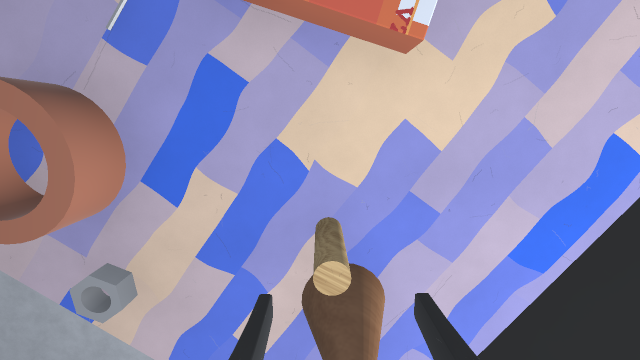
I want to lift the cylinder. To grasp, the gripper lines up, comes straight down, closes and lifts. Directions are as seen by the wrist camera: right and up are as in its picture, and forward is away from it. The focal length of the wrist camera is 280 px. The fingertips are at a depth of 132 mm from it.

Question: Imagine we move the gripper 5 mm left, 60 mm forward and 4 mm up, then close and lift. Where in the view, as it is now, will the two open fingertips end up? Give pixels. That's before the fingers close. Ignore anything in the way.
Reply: (280, 260) and (378, 259)

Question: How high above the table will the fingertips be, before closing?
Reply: 46 mm

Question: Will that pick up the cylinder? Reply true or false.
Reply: true
